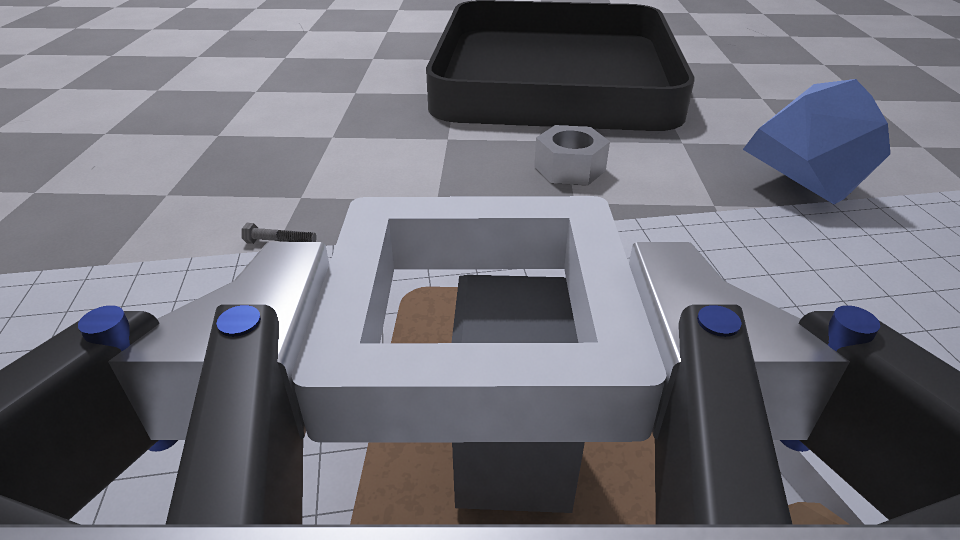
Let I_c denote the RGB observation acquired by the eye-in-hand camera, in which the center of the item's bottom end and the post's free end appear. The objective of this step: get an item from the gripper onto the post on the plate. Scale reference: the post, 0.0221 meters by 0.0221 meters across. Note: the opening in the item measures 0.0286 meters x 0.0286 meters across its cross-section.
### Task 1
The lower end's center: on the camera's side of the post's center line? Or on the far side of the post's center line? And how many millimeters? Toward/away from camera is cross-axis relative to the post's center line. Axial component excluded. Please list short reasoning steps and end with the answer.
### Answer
Lower end at (479, 326), post at (522, 312)
Gap along the axis ≈ 3.3 mm
Pushed straight on, it lands at (479, 341)
Its miss has a component of 31.3 px towards the camera
Scale that way ≈ 4.39 px/mm
Offset = 31.3 / 4.39 = 7.1 mm
So: camera's side, 7.1 mm
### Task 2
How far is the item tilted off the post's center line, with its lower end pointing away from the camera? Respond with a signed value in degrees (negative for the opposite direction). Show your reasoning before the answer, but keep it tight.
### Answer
Lower end at (479, 326)
10 mm back along its center line: (478, 272)
If it were straight, that would be at (479, 273)
The difference has a component of 1.3 px away from the camera
At about 4.47 px/mm, that's 1.3 / 4.47 = 0.3 mm
Its back end leans asin(0.3 / 10) = 2° that way, so its lower end points towards the camera
So: -2
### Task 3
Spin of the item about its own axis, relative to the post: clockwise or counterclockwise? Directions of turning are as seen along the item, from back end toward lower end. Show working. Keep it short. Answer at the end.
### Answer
Across its lower end, its midline runs from (336, 326) to (621, 325)
Matched to the post, that would run from (338, 322) to (622, 329)
So it's rolled about 3° counterclockwise
So: counterclockwise
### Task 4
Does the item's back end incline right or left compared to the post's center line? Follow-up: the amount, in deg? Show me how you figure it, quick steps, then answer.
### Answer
Lower end at (479, 326)
10 mm back along its center line: (478, 272)
If it were straight, that would be at (479, 273)
The difference has a component of 0.4 px left
At about 7.18 px/mm, that's 0.4 / 7.18 = 0.1 mm
Its back end leans asin(0.1 / 10) = 1° that way, so its lower end points right
So: left, 1°
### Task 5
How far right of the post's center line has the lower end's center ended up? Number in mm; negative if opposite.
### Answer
-6.6
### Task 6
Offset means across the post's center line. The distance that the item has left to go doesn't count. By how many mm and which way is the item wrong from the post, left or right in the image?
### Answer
6.6 mm left
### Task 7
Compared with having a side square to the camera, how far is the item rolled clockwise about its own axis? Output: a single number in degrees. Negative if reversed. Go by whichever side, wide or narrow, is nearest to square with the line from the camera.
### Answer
0
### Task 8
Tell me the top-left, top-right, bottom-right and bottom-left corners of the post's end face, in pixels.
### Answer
(468, 274), (575, 277), (585, 355), (460, 351)
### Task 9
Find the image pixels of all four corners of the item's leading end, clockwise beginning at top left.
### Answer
(359, 246), (598, 245), (655, 443), (303, 444)
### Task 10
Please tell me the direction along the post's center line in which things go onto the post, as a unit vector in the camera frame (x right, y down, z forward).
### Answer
[0.00, 0.79, 0.62]
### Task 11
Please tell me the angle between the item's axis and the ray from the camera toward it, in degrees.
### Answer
48°
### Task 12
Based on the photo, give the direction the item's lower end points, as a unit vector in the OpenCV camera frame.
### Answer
[0.00, 0.81, 0.59]
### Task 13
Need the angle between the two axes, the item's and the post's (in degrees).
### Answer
2°
